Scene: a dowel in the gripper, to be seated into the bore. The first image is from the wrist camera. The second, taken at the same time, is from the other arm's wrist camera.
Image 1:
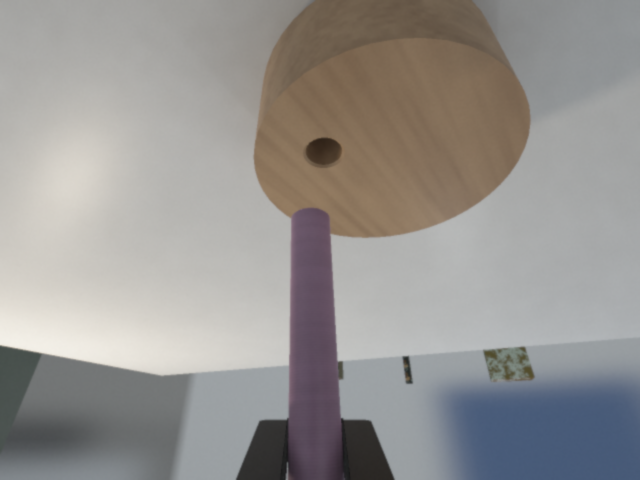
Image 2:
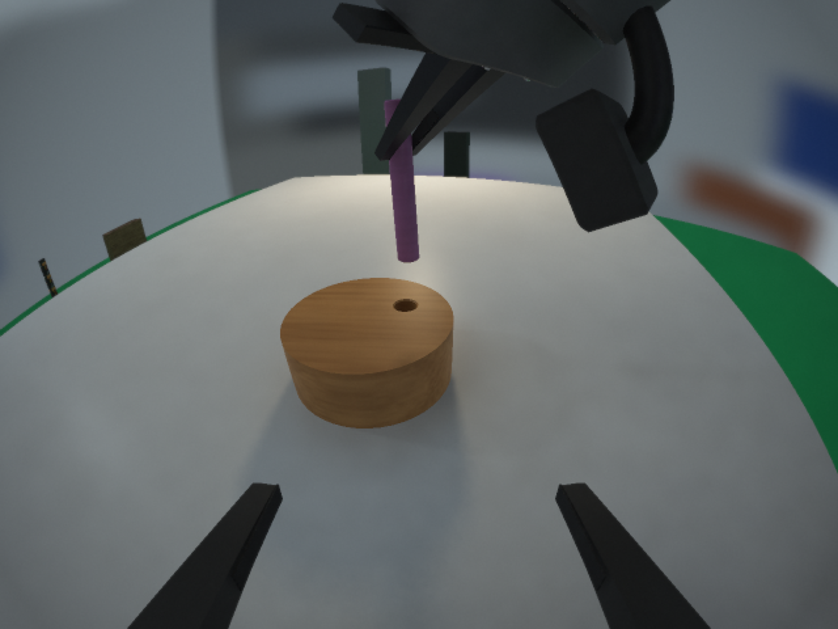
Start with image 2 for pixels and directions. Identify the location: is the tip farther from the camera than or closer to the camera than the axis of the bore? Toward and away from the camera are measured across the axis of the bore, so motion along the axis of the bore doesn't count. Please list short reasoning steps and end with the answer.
Image 2: tip at (408, 258), bore at (405, 305)
Image 1: tip at (310, 217), bore at (323, 153)
Let g be the gap along the axis, d the offset away from image 2's camera, and s the offset to the right in image 2
s ≈ 2.9 mm
In image 2 it looks 25.3 mm out along the axis: 0.86 g + 0.5 d = 25.3
In image 1 it looks -4.6 mm across the axis (right is positive): -0.75 d - 0.66 s = -4.6
Solving: g = 27.3 mm, d = 3.6 mm
=> farther

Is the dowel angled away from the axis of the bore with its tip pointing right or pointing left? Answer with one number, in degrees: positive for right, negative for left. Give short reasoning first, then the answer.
Tip at (408, 258)
50 mm back along its center line: (401, 168)
If it were straight, that would be at (405, 167)
The difference has a component of 3.8 px left
At about 2.01 px/mm, that's 3.8 / 2.01 = 1.9 mm
Its back end leans asin(1.9 / 50) = 2° that way, so its tip points right
=> +2
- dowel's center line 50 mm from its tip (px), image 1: (314, 395)
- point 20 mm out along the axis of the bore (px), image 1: (324, 198)
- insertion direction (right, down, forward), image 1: [0.00, -0.86, 0.52]
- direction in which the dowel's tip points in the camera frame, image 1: [-0.03, -0.87, 0.49]
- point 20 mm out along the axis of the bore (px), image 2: (404, 273)
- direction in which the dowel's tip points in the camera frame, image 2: [0.06, 0.85, 0.53]
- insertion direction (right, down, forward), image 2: [0.02, 0.85, 0.53]
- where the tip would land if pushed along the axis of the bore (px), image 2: (410, 301)
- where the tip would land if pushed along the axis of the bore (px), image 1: (310, 154)

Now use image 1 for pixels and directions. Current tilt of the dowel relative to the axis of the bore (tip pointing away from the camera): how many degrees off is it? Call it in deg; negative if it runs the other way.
-2

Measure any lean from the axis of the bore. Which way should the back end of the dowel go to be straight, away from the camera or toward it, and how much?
Toward the camera, 2 degrees.
